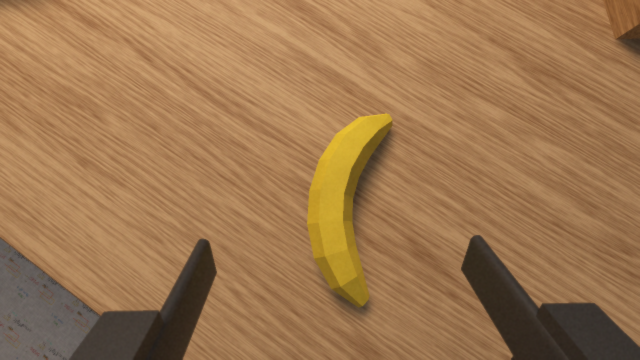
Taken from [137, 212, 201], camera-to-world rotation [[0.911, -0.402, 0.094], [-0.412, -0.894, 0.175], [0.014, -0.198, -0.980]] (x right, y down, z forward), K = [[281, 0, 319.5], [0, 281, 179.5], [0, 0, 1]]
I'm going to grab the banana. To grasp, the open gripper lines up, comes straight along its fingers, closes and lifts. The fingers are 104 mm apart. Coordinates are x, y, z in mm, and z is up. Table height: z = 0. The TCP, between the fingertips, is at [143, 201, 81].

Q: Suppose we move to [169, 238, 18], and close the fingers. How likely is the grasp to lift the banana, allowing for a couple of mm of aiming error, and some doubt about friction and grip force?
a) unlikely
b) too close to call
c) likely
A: b

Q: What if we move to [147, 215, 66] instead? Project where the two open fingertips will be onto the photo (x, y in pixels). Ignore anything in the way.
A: [223, 223] and [441, 220]

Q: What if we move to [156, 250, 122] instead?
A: [149, 97] and [490, 95]

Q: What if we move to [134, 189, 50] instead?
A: [227, 282] and [431, 279]

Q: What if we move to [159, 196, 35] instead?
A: [272, 247] and [452, 244]
